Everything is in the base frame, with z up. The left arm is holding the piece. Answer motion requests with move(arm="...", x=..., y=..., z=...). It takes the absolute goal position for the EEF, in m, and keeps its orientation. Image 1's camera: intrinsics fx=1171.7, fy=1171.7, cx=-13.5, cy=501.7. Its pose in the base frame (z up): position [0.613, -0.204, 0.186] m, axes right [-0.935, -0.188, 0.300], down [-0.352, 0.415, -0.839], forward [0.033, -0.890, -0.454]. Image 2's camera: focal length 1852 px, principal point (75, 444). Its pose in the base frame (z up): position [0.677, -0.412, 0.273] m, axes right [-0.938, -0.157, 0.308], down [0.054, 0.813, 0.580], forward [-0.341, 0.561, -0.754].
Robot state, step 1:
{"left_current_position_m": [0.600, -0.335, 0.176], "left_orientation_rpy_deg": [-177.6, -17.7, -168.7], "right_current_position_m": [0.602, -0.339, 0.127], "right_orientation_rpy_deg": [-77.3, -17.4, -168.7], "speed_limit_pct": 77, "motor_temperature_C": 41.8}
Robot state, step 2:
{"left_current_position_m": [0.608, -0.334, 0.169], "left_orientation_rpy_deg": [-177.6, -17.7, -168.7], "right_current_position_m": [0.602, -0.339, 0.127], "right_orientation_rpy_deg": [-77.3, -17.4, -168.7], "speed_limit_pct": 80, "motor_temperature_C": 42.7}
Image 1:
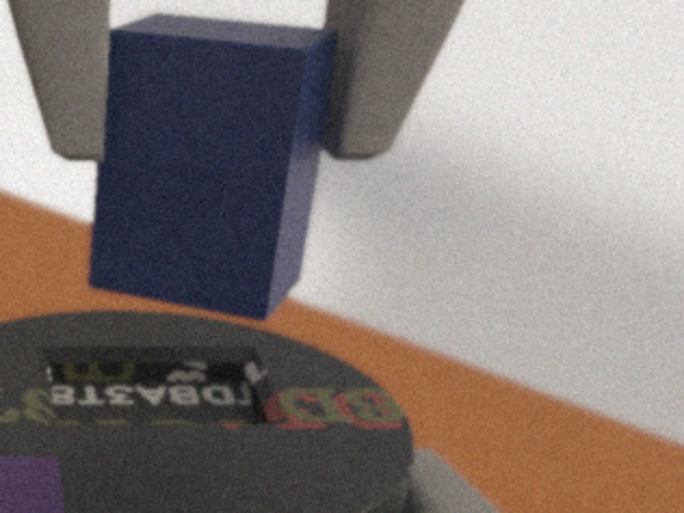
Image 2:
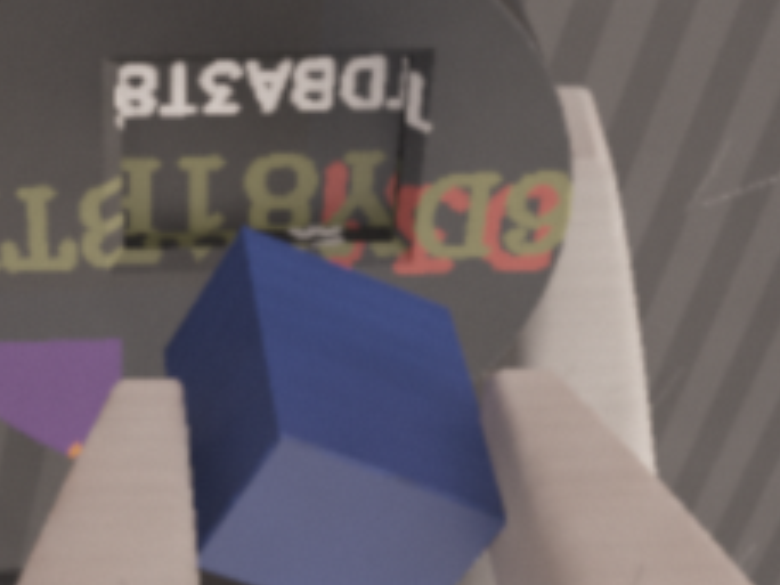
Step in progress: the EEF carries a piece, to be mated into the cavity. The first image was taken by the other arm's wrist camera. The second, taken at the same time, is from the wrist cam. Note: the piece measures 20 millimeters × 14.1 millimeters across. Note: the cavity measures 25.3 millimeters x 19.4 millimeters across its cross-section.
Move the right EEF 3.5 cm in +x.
move(arm="right", x=0.637, y=-0.339, z=0.127)

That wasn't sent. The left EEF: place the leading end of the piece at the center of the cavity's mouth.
move(arm="left", x=0.607, y=-0.342, z=0.154)
